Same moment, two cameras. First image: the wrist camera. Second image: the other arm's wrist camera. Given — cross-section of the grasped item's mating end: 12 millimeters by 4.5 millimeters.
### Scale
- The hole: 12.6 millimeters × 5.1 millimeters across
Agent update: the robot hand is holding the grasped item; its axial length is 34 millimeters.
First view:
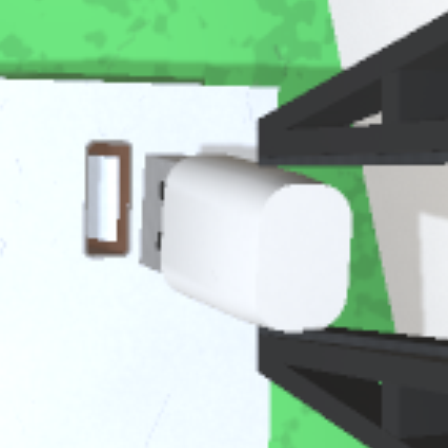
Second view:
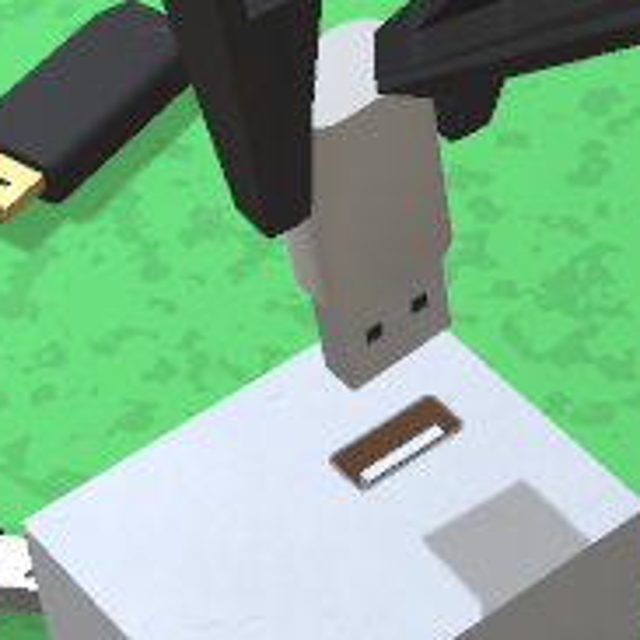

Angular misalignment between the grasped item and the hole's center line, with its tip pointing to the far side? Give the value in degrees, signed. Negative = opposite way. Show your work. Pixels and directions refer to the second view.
If it were straight, the grasped item would be seen about 43° from end-on
It's seen about 43° from end-on
Its back end leans 43 - 43 = 0°
So: 0
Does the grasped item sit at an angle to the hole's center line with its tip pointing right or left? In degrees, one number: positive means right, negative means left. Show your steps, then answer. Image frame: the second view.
Tip at [389, 347]
30 mm back along its center line: [345, 108]
If it were straight, that would be at [375, 106]
The difference has a component of 30.0 px left
At about 11.84 px/mm, that's 30.0 / 11.84 = 2.5 mm
Its back end leans asin(2.5 / 30) = 5° that way, so its tip points right
So: +5
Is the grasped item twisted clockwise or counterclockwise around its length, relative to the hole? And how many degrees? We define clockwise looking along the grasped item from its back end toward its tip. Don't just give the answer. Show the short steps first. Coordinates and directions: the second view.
Across its tip, its midline runs from [339, 380] to [438, 313]
Matched to the hole, that would run from [339, 380] to [438, 313]
So it's rolled about 0°
So: 0°
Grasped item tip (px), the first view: [160, 208]
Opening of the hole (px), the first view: [108, 199]
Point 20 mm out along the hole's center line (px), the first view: [186, 210]
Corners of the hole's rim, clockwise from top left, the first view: [88, 143], [130, 144], [127, 254], [86, 255]
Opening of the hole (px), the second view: [396, 442]
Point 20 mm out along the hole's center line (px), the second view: [388, 300]
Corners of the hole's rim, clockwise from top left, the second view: [330, 458], [429, 395], [462, 425], [362, 489]
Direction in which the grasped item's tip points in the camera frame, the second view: [0.10, 0.62, 0.77]
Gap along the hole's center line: 13.9 mm
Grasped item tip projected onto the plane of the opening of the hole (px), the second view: [394, 442]
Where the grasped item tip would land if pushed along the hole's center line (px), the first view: [107, 201]
